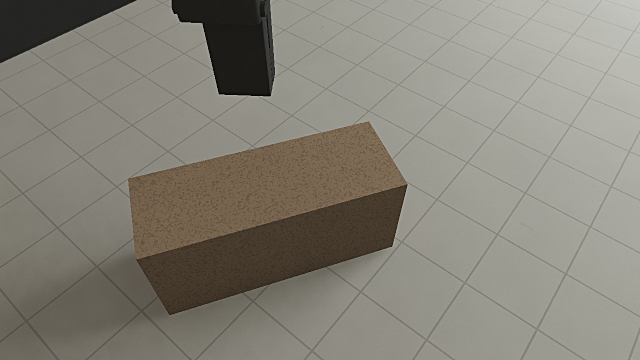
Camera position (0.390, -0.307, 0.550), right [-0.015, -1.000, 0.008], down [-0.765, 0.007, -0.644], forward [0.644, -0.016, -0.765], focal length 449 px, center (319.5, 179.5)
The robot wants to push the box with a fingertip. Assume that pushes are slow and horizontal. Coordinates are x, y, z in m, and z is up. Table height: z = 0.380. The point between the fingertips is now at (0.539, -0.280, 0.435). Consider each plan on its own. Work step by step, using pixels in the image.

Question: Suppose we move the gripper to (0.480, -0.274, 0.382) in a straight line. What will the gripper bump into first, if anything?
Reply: Path of the gripper's tip: (247, 83) to (233, 275)
Height above the table: 0.055 m to 0.002 m
After 0.022 m, a finger hits the box at (264, 147).
Answer: The box

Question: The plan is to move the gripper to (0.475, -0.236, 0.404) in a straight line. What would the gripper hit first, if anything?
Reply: Path of the gripper's tip: (247, 83) to (121, 259)
Height above the table: 0.055 m to 0.024 m
After 0.033 m, a finger hits the box at (225, 155).
Answer: The box

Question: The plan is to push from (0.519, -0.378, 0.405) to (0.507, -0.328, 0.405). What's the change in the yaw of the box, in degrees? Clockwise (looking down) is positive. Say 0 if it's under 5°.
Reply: Center of mass: (271, 215)
Path: (476, 166) to (364, 189)
Looking along the push, its line passes 0.001 m right of the center of mass.
That leaves almost no lever to turn it.
Answer: 0

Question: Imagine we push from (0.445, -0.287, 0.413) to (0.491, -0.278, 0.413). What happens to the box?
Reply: Center of mass: (271, 215)
Path: (249, 329) to (237, 210)
Looking along the push, its line passes 0.013 m left of the center of mass.
Pushing on the left turns it clockwise.
Answer: It slides, and turns clockwise by about 25° (seen from above).

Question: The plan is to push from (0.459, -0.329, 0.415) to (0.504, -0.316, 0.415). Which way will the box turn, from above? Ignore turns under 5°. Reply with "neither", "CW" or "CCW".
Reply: Center of mass: (271, 215)
Path: (381, 284) to (335, 179)
Looking along the push, its line passes 0.027 m right of the center of mass.
Pushing on the right turns it counterclockwise.
Answer: CCW

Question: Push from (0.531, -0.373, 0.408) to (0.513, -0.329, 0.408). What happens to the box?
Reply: Center of mass: (271, 215)
Path: (461, 143) to (365, 174)
The line of the push goes through the center of mass.
That leaves almost no lever to turn it.
Answer: It slides along with almost no turn.
